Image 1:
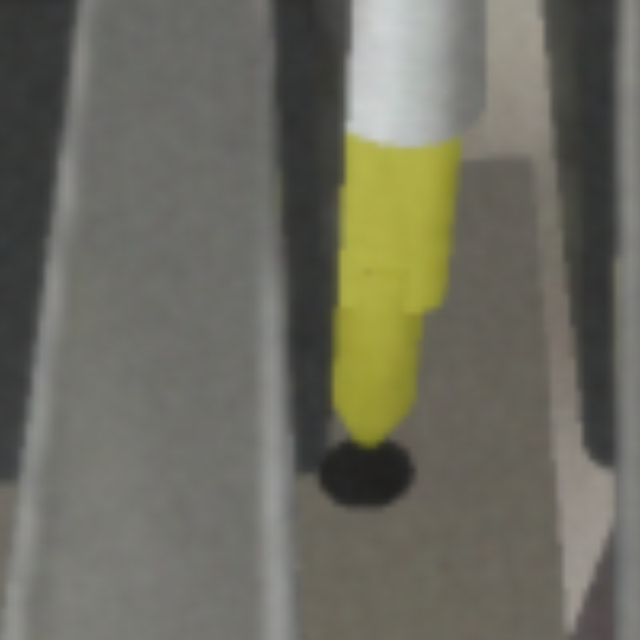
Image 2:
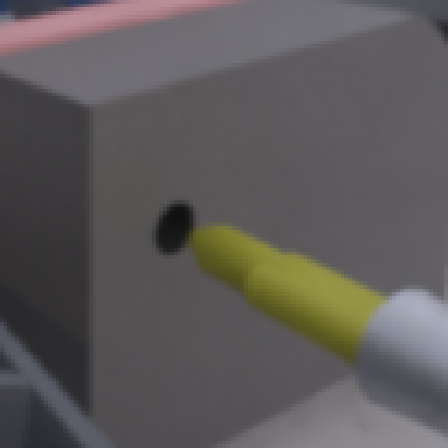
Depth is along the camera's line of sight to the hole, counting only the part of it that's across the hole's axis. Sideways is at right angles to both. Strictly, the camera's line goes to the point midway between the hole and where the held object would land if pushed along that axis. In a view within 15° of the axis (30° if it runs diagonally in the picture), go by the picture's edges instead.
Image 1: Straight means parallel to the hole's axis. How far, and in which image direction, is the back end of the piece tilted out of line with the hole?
6° to the right

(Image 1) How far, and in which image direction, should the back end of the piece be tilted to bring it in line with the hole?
6° to the left

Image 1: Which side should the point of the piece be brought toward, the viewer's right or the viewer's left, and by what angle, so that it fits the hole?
The viewer's right, 6°

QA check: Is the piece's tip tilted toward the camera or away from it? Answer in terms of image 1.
The tip is tilted 2° away from the camera.

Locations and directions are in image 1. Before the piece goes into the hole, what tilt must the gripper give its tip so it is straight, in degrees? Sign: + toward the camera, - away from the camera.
+2°

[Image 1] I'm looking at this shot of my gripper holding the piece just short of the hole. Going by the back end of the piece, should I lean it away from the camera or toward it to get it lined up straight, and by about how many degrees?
Away from the camera, 2°
